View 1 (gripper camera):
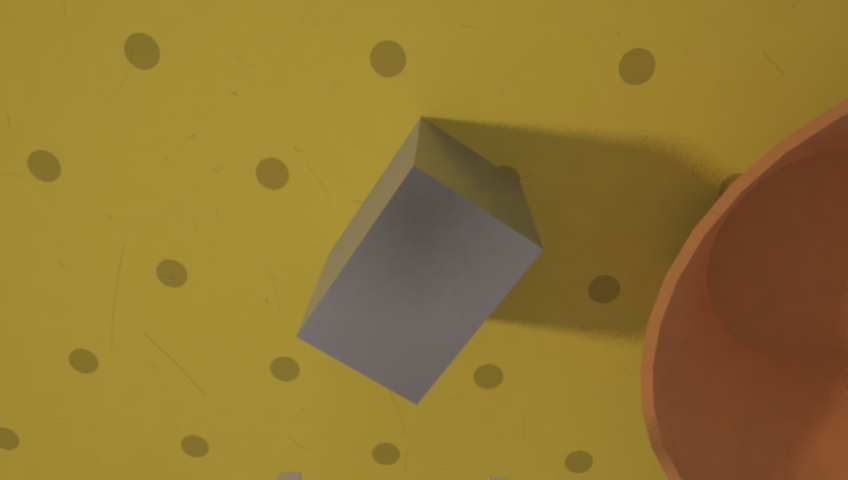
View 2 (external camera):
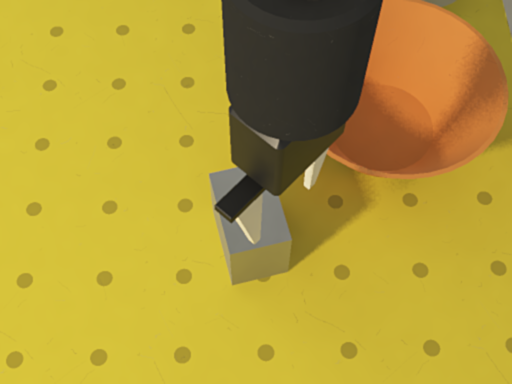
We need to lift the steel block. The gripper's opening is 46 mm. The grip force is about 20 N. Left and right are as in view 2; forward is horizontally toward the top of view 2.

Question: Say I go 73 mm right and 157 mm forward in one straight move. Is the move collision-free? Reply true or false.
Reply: true
